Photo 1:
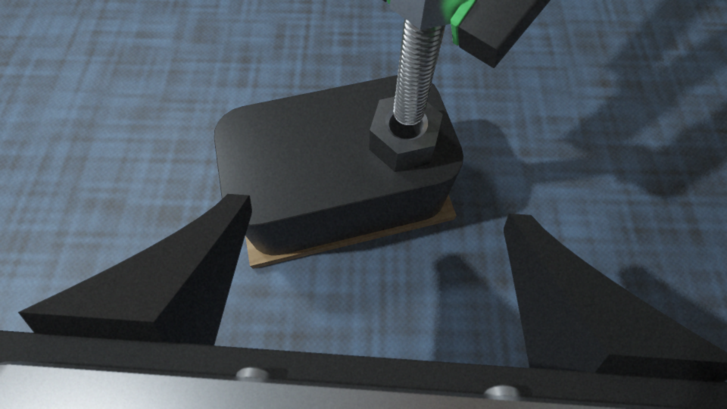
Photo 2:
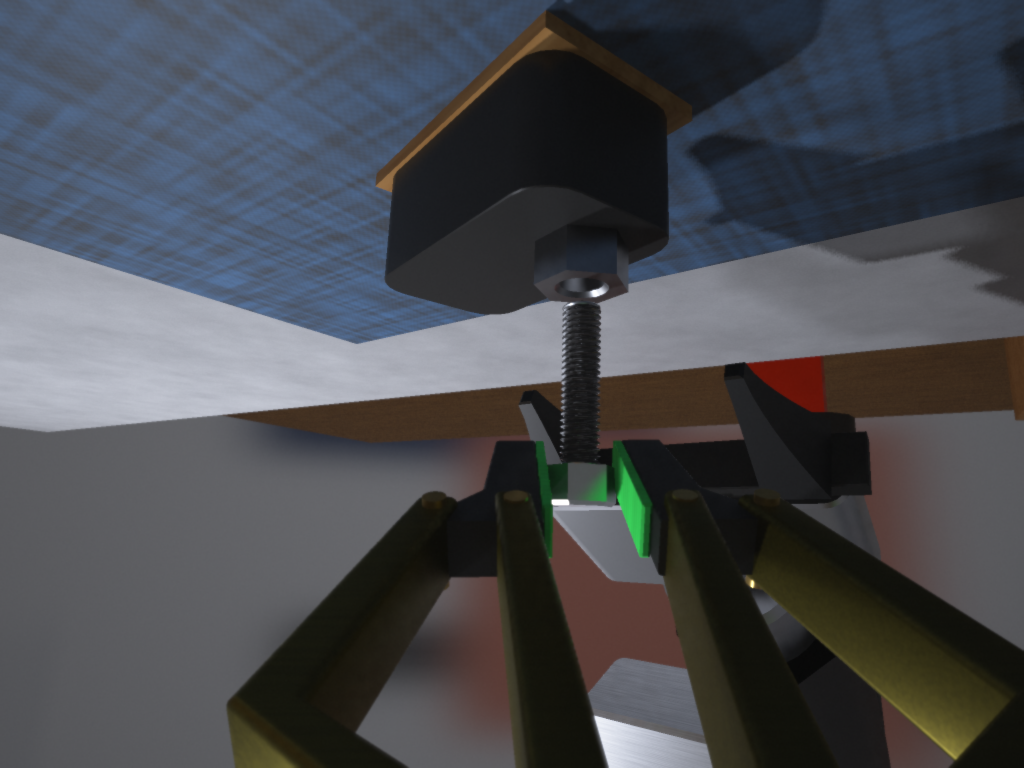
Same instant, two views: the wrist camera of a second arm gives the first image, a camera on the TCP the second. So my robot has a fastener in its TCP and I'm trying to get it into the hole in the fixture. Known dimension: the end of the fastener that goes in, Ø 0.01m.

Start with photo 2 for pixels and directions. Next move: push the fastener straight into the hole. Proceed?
Yes. It's lined up and straight, so guide it straight in.
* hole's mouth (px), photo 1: (406, 122)
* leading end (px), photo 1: (408, 112)
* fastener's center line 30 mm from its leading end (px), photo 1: (421, 38)
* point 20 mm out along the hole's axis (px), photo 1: (414, 80)
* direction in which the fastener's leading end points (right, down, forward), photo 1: [-0.01, 0.40, 0.92]
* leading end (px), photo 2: (581, 306)
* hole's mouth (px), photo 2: (581, 288)
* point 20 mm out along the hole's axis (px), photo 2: (580, 363)
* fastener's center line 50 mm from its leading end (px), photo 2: (579, 505)
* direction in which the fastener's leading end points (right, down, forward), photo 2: [0.04, -0.97, 0.22]
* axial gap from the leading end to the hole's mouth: 5.1 mm
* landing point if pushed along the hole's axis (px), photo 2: (582, 288)
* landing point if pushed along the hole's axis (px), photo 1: (407, 122)
